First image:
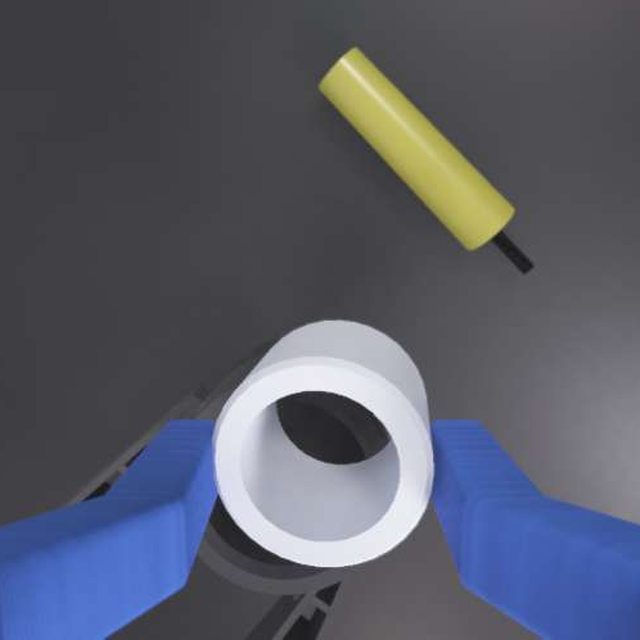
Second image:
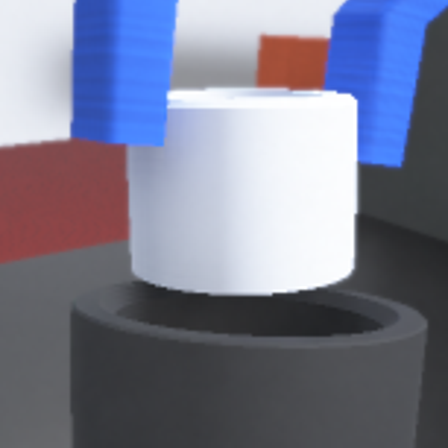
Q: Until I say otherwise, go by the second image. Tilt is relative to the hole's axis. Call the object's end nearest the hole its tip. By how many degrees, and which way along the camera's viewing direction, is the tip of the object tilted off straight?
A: 7° away from the camera

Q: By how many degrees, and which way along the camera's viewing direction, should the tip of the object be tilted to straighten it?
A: 7° toward the camera

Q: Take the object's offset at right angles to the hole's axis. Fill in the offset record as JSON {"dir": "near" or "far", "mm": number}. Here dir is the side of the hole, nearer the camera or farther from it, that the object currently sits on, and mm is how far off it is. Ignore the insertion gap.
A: {"dir": "far", "mm": 22}

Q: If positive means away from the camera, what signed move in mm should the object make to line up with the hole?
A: -22 mm

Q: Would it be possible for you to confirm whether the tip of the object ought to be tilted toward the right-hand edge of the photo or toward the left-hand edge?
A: It ought to be tilted toward the left-hand edge.

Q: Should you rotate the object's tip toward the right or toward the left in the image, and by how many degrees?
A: Toward the left, 3°

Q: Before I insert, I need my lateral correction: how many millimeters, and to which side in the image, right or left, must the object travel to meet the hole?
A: 1 mm, right

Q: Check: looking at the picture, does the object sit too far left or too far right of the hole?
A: Too far left
